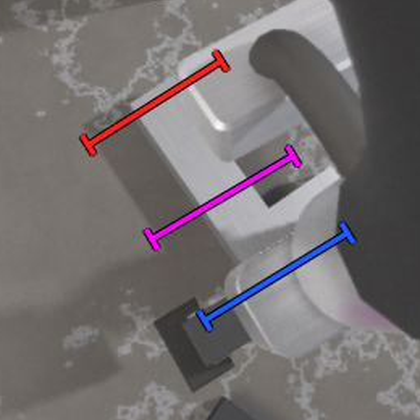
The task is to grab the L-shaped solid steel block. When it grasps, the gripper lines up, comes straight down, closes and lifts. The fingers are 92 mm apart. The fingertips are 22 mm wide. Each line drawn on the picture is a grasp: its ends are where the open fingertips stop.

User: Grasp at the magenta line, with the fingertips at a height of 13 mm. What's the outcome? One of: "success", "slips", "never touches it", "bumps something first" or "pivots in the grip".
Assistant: success
